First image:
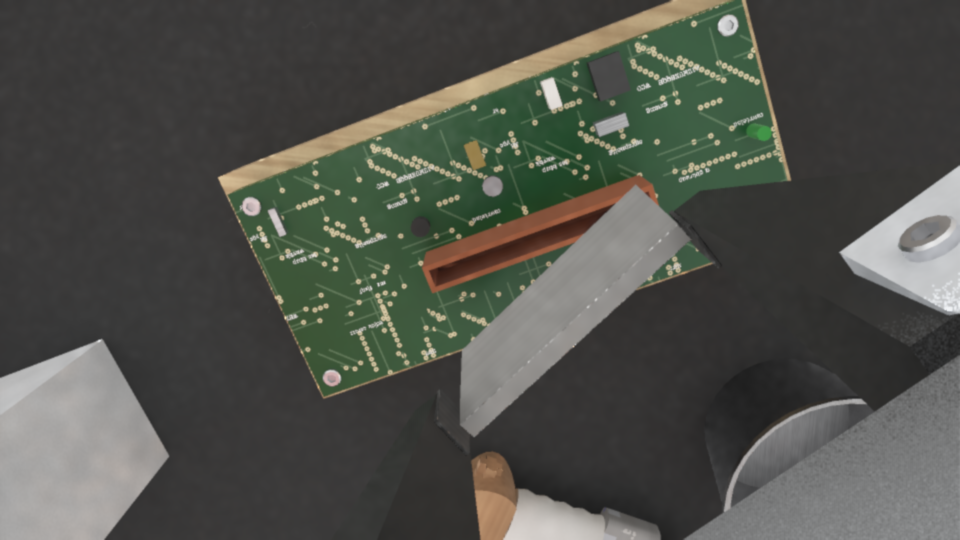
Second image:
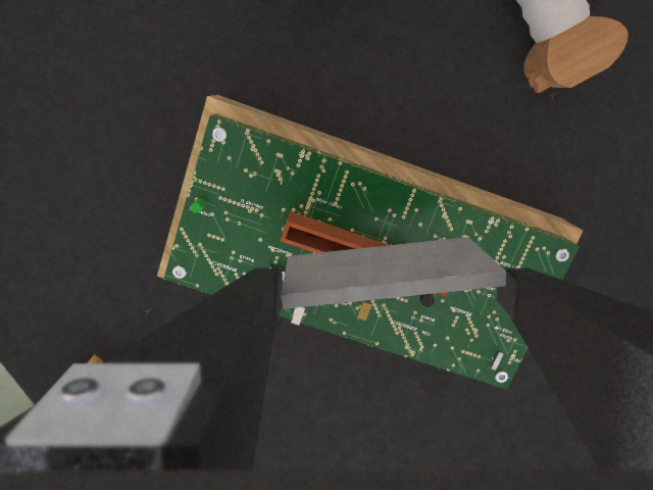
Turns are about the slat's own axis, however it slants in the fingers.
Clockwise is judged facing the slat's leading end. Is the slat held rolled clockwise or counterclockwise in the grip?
Clockwise
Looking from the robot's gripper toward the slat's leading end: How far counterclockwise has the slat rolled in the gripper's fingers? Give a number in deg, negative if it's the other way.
6
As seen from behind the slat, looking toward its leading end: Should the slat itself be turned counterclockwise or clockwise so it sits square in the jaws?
Clockwise
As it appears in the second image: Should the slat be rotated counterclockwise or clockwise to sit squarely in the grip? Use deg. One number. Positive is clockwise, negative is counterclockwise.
6
